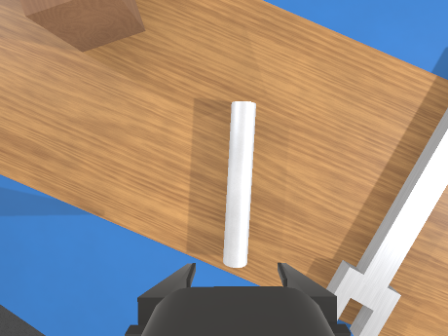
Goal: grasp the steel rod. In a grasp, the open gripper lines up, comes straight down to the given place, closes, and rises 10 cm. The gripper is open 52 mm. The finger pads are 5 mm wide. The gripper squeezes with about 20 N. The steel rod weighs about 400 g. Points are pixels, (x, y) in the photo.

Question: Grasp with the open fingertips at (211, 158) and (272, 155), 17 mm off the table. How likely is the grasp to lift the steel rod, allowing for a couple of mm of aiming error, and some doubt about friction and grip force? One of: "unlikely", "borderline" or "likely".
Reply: unlikely
